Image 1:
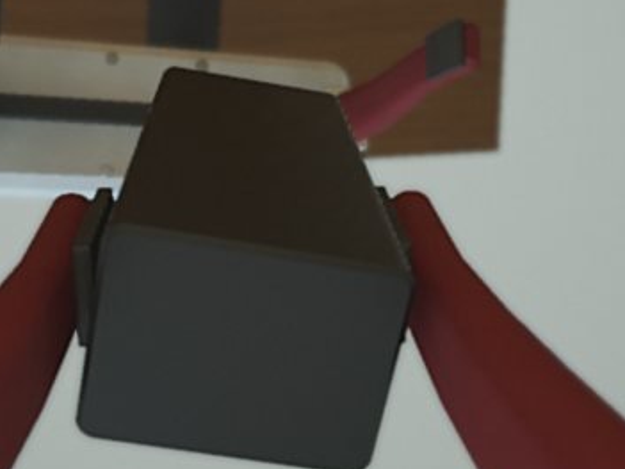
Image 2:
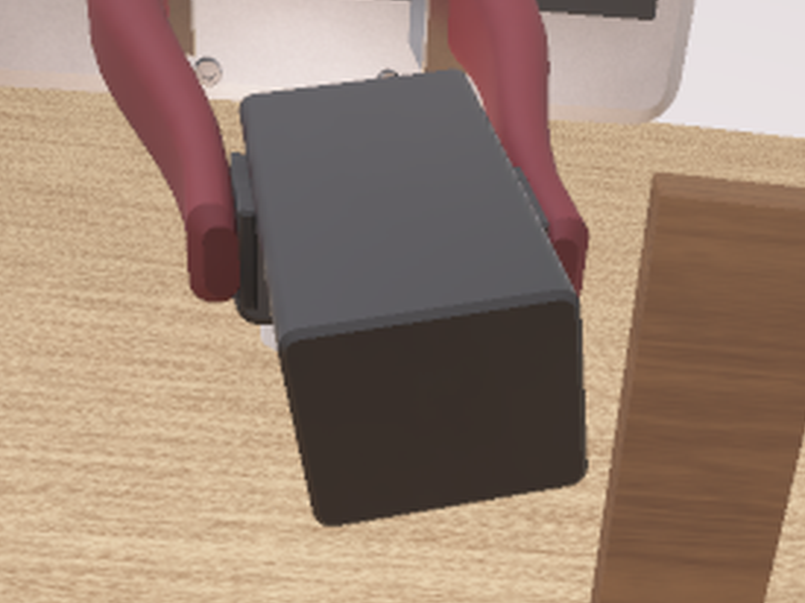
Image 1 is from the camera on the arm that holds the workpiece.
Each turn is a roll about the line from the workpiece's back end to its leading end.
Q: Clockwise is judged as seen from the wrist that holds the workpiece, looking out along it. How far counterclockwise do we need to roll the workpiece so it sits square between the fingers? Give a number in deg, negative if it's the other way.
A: 11
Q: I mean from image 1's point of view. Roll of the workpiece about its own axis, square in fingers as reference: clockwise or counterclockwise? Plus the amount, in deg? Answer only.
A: 11° clockwise
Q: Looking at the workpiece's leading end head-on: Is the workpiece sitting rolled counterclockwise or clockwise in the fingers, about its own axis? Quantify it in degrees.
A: 11° counterclockwise
